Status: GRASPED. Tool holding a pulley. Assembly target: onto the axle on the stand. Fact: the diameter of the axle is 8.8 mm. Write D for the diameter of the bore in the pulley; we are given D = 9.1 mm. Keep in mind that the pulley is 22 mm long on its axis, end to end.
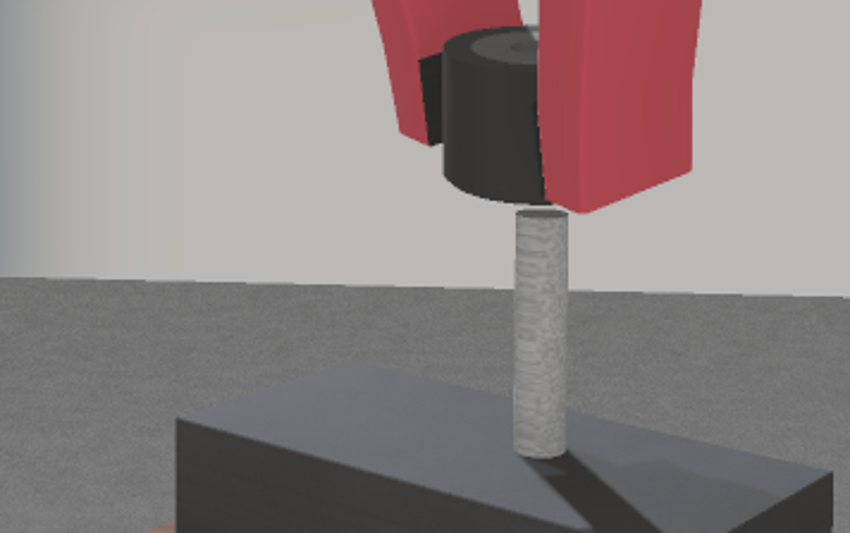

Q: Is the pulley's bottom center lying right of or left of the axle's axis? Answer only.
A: Left

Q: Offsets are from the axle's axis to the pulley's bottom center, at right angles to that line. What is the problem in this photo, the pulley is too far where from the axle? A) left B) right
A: A

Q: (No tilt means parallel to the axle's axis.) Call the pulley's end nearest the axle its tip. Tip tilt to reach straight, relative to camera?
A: 8° toward the camera.

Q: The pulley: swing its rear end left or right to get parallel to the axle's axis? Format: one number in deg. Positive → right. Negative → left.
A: 0

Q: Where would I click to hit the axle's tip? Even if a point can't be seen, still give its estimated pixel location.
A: [542, 213]

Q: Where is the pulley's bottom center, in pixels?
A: [535, 176]

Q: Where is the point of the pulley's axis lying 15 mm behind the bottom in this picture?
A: [536, 88]

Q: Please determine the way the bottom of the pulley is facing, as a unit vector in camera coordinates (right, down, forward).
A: [0.00, 0.98, 0.20]

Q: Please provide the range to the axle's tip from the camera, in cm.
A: 31.0 cm

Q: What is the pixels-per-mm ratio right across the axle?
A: 6.0

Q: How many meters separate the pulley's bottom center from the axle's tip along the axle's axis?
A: 0.0066 m

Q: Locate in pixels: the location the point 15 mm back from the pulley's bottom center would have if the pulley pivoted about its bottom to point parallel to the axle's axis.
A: [536, 85]

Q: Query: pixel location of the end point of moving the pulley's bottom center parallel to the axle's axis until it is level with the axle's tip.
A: [534, 215]

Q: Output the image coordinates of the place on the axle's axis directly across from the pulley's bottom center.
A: [542, 174]
